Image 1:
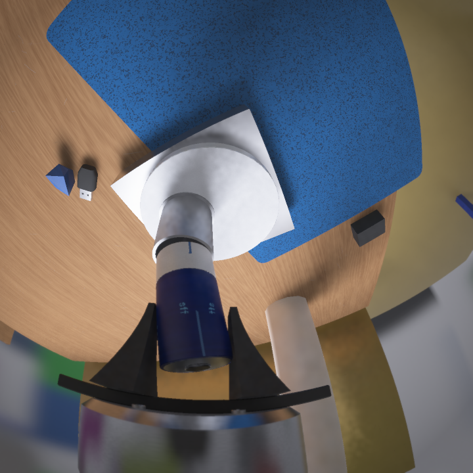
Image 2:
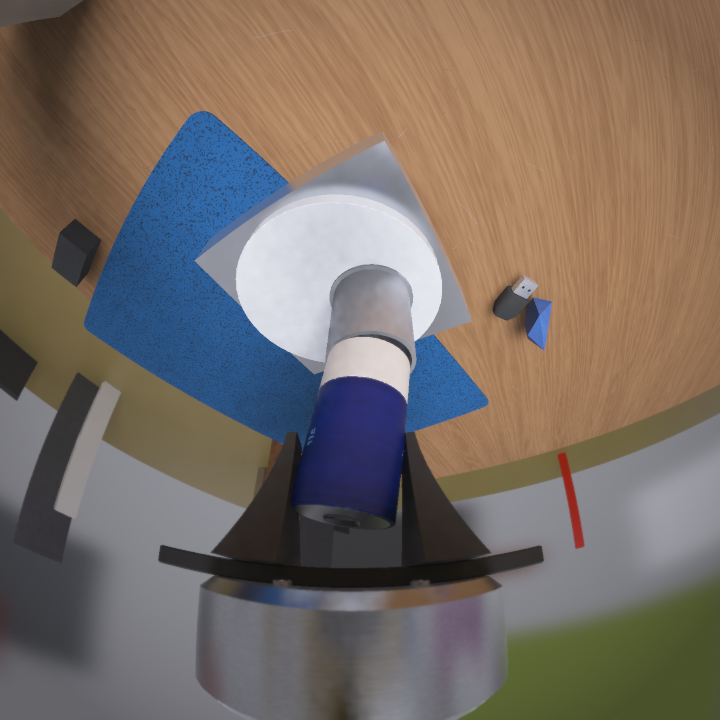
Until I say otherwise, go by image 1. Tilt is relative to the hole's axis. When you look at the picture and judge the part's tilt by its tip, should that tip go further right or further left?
The tip should go further right.

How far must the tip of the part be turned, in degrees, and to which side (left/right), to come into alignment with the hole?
7 degrees, right

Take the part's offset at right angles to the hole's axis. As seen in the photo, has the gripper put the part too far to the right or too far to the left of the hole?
It has put it too far to the right.

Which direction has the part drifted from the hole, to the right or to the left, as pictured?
It has drifted to the right.

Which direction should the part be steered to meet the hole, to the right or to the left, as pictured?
It should be steered to the left.
